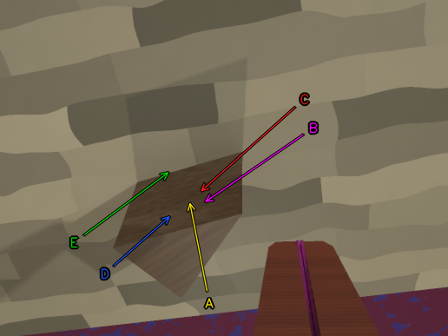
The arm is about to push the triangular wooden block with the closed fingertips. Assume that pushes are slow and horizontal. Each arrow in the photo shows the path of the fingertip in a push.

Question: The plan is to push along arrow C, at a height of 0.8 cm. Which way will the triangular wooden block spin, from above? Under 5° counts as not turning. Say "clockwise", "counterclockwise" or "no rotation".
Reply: clockwise
